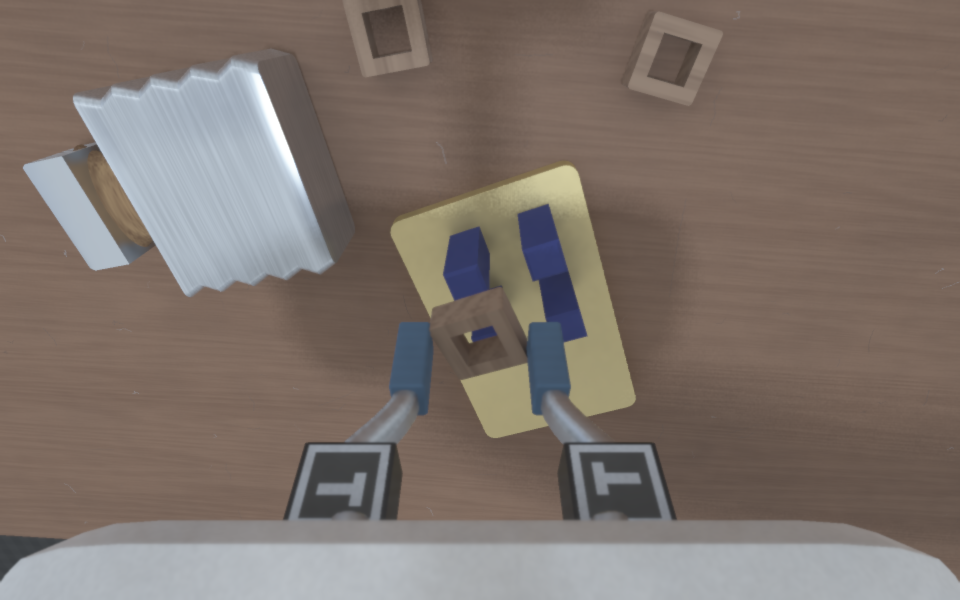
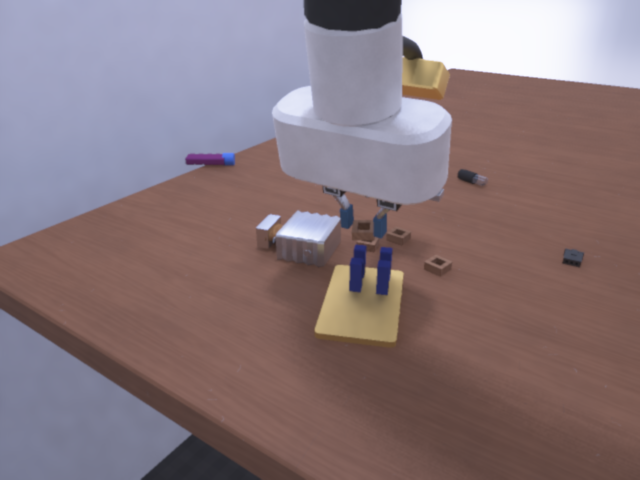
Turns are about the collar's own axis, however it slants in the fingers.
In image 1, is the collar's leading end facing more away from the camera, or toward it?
Away

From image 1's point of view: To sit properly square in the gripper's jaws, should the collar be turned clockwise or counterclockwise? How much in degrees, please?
Clockwise, 22°

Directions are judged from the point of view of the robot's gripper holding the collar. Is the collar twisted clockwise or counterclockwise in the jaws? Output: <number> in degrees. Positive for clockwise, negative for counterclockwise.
-22

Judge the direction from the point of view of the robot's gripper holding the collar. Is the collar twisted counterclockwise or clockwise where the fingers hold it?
Counterclockwise
